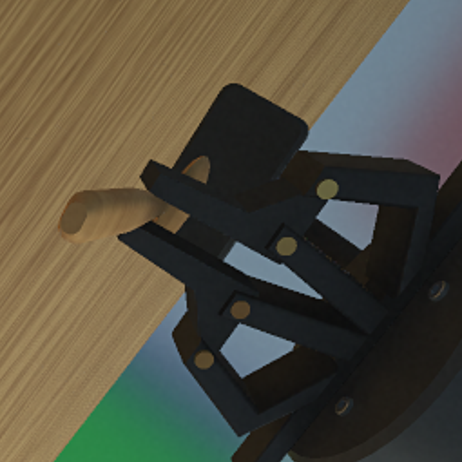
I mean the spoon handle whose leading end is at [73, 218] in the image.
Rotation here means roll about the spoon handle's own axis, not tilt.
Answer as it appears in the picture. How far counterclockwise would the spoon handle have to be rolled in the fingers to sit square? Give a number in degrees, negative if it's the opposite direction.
-4
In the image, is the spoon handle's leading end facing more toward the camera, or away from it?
Toward
